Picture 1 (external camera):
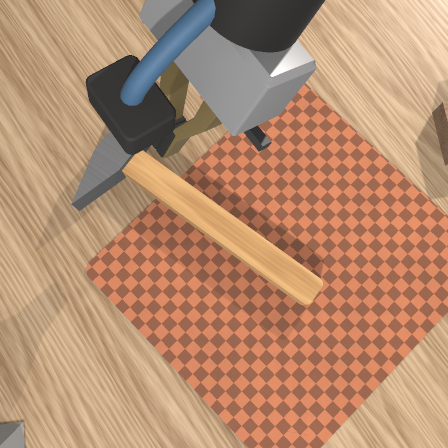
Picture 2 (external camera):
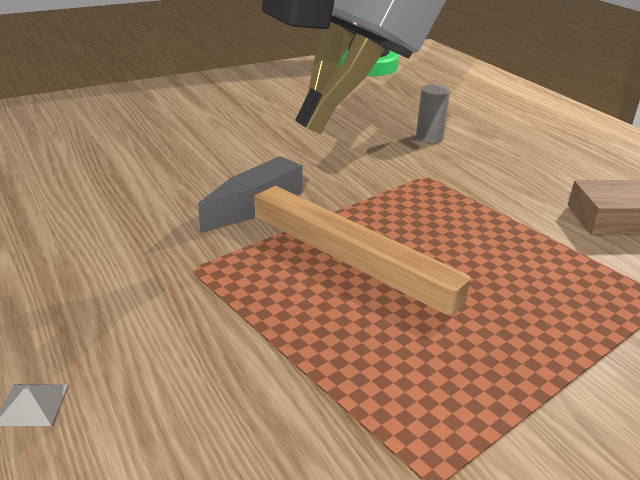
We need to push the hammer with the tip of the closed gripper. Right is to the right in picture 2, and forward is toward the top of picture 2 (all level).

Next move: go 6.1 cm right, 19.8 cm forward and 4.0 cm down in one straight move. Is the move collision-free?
Yes.
